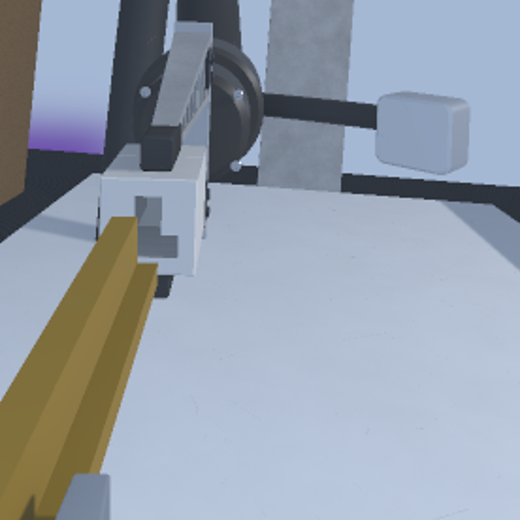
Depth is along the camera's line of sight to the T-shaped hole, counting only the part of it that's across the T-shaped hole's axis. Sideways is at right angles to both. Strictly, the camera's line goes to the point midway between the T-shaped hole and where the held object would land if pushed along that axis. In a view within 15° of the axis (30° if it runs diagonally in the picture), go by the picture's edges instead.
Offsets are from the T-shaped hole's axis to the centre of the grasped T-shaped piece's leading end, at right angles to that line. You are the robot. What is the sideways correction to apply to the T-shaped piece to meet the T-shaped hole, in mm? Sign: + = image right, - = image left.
+3.0 mm

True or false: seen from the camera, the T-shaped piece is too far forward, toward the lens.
True

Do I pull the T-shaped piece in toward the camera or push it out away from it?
Push it out away from the camera, 5.4 mm.

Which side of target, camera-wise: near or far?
Near.
